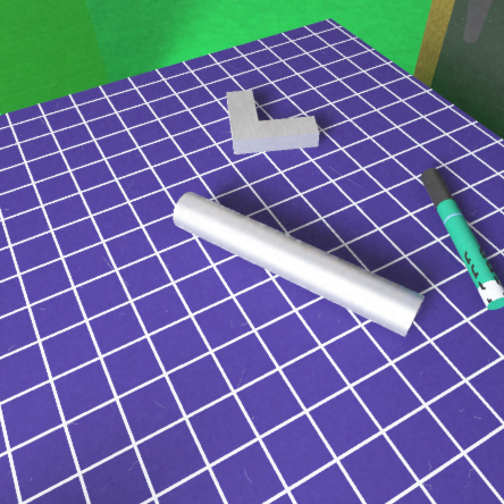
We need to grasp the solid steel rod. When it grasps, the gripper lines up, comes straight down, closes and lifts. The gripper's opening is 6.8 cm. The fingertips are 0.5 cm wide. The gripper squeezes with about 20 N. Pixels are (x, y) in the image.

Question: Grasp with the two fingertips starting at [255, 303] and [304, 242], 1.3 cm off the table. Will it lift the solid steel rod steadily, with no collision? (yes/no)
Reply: yes
